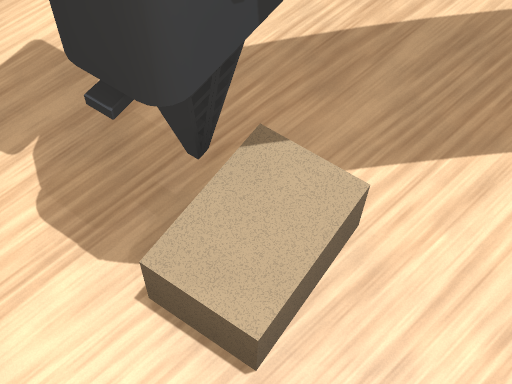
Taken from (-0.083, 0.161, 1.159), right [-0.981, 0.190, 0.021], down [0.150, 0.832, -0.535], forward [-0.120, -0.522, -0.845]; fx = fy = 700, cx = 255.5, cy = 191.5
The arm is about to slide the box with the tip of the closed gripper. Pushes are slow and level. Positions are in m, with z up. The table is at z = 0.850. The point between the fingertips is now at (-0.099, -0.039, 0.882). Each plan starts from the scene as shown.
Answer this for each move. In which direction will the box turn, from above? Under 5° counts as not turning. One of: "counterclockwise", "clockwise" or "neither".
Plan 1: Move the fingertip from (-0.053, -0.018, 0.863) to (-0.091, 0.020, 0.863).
counterclockwise
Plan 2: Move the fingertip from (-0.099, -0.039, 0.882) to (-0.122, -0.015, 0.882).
clockwise
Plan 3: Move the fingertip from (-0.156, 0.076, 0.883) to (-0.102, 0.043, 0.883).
clockwise
